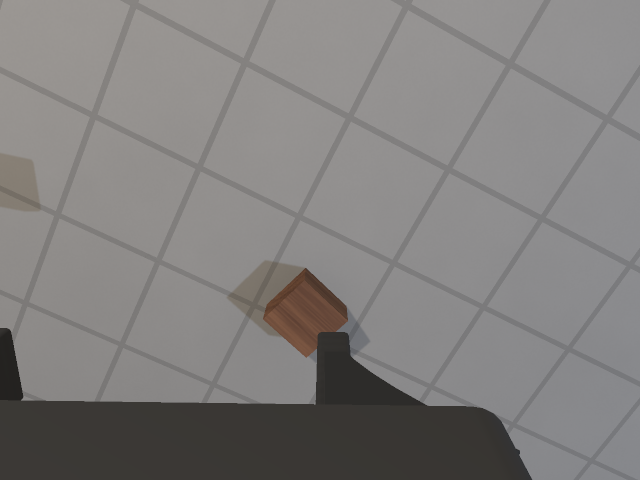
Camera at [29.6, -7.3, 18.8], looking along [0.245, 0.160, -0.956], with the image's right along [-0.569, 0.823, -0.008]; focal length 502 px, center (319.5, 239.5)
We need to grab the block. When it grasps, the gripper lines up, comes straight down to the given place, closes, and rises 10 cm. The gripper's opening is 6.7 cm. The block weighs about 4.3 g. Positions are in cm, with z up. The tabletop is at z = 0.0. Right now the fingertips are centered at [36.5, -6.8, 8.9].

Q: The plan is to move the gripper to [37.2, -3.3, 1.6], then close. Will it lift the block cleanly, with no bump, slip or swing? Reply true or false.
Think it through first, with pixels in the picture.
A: Open fingertips: [207, 322] and [384, 324]
Their height above the table: 1.6 cm
Way in: clear.
Between the pads: nothing. They close 0.3 cm short of it.
Answer: false

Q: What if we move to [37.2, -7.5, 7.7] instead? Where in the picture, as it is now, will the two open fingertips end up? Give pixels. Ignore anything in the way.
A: [9, 344] and [278, 348]

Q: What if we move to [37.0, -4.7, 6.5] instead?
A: [130, 371] and [370, 374]

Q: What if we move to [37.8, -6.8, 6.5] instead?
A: [49, 352] and [291, 355]
